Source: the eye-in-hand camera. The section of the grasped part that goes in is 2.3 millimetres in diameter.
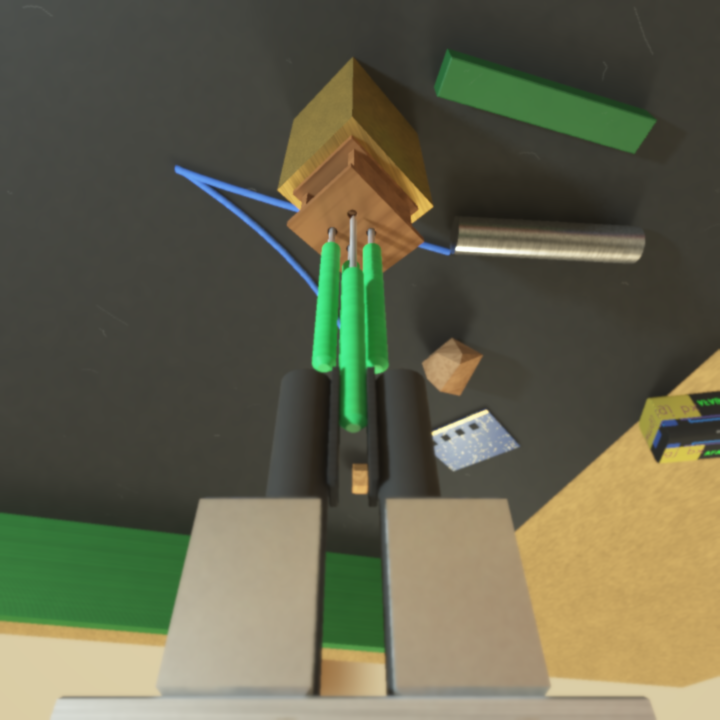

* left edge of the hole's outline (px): [347, 214]
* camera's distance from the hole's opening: 18.8 cm
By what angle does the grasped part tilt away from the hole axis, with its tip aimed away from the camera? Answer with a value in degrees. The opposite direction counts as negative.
0
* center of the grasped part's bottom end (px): [353, 215]
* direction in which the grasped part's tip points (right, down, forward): [0.00, -0.71, 0.70]
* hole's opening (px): [352, 214]
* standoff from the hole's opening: 2 mm
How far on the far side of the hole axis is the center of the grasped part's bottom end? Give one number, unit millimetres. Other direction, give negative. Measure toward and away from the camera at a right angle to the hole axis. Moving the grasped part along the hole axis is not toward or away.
-1
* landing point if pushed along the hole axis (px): [353, 213]
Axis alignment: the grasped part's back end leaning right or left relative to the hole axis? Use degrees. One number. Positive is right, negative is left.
0
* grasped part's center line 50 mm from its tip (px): [353, 304]
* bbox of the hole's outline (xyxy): [347, 209, 357, 218]
